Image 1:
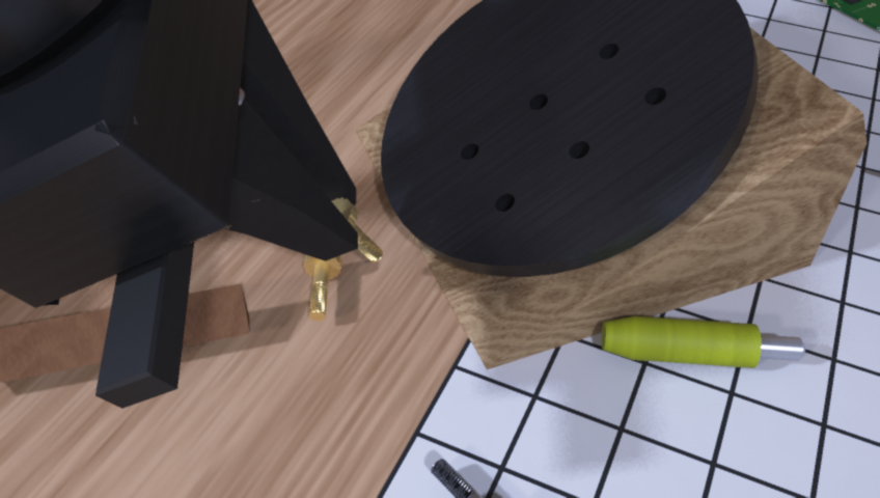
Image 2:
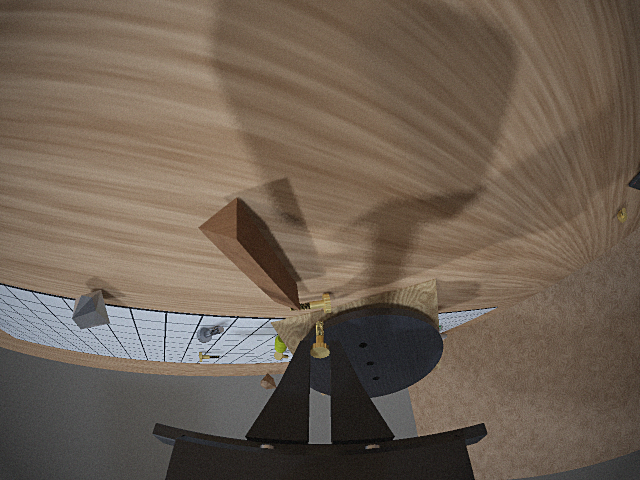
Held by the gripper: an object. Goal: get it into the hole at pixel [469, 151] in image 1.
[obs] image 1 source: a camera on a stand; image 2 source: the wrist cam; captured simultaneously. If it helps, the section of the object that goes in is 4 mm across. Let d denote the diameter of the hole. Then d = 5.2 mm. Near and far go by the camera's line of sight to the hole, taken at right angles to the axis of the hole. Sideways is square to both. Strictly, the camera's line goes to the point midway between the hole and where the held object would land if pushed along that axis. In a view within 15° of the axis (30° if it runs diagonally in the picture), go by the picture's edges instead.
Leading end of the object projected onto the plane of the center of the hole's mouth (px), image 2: (319, 316)
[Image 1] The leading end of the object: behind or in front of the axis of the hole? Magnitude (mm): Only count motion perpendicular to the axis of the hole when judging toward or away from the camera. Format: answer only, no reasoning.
11.6 mm in front
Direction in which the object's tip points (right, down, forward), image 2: [0.00, -0.51, 0.86]
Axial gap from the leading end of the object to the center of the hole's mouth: 5.2 mm
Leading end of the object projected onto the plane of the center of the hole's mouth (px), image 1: (387, 265)
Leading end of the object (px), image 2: (319, 323)
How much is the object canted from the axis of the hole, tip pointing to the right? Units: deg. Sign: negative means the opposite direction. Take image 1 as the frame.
0.0
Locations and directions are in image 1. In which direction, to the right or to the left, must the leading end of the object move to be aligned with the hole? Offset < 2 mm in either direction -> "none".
Right
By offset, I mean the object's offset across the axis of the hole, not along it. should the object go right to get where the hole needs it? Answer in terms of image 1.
yes
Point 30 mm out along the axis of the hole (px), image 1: (415, 76)
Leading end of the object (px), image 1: (376, 255)
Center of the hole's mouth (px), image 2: (363, 345)
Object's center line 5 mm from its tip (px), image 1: (366, 245)
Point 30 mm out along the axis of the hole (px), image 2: (368, 387)
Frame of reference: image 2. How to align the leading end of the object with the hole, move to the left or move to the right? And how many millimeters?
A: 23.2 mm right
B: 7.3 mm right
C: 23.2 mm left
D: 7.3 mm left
A
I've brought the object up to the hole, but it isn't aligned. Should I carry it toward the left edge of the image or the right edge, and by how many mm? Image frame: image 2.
The right edge, 23.2 mm
